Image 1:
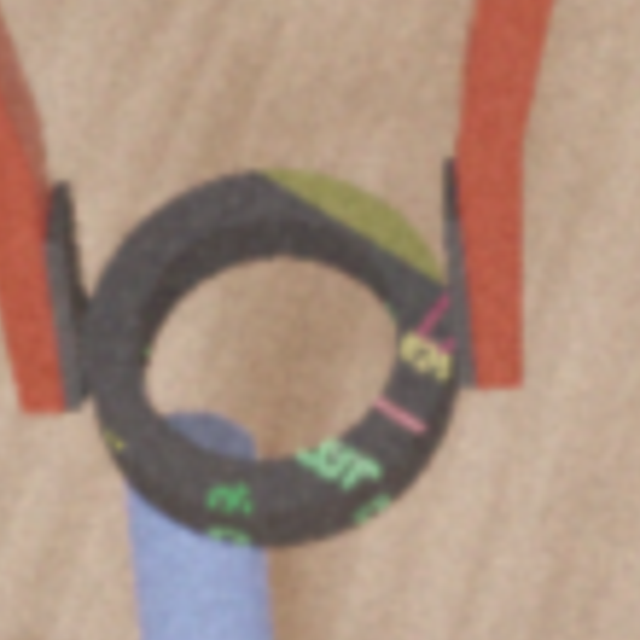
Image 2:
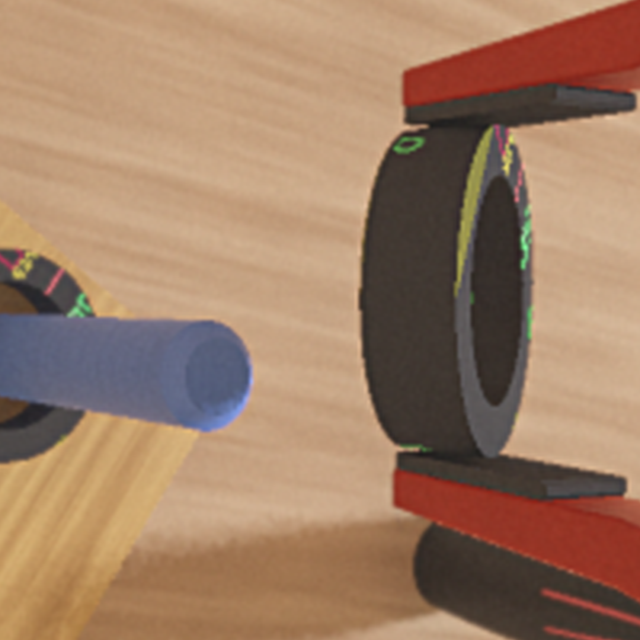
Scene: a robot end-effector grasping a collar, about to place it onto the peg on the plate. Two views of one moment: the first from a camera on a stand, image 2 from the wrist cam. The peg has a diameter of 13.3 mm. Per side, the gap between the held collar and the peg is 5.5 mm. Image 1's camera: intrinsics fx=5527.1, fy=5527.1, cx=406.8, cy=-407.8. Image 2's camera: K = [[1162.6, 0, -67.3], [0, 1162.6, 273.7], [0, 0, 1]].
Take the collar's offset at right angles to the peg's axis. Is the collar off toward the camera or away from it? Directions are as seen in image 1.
toward
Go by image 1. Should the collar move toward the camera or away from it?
away
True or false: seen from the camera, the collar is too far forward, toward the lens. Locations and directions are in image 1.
True
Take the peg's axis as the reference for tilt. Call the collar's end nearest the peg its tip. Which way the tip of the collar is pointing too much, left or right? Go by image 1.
It points too much to the right.
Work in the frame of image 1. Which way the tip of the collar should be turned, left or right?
It should be turned to the left.
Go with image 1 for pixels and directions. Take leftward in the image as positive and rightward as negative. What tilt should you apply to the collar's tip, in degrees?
4°
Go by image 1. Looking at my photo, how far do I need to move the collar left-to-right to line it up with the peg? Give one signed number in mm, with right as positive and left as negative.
-9.0 mm
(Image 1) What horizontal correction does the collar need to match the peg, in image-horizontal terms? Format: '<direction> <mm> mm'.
left 9.0 mm
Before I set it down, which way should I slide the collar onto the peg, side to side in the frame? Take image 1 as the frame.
Left
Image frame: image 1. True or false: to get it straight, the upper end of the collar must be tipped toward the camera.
False
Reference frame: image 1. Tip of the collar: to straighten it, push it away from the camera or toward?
Toward
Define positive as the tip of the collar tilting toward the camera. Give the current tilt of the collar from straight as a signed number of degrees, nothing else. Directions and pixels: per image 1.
-29
